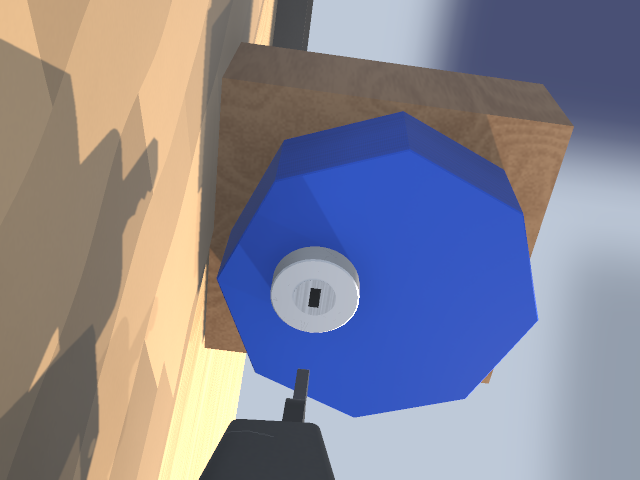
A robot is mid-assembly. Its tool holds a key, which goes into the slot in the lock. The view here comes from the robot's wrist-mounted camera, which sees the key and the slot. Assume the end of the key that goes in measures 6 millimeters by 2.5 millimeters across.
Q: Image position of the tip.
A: (303, 372)

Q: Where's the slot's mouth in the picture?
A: (314, 297)

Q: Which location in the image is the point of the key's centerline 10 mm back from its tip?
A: (299, 401)

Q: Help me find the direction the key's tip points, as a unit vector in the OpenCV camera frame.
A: [0.06, -0.45, 0.89]

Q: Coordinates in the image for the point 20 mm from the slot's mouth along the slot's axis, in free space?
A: (310, 342)

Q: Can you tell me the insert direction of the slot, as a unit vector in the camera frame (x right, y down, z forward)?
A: [0.04, -0.51, 0.86]

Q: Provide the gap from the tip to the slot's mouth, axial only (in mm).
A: 42.2 mm

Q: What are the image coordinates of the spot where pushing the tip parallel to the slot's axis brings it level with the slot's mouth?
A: (313, 270)

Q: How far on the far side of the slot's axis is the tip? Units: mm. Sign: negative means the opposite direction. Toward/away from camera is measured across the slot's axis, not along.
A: -9.1

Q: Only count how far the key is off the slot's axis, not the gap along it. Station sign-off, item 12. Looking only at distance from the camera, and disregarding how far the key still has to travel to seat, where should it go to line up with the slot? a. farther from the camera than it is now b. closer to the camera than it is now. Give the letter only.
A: a

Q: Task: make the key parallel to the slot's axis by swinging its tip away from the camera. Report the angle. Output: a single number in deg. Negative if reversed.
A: -4

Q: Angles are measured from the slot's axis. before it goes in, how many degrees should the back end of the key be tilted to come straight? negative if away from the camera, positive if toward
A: -4°

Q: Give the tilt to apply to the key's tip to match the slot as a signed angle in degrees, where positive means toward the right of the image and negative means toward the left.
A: -2°

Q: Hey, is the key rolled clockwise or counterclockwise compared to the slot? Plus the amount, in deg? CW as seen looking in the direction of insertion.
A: counterclockwise, 4 degrees
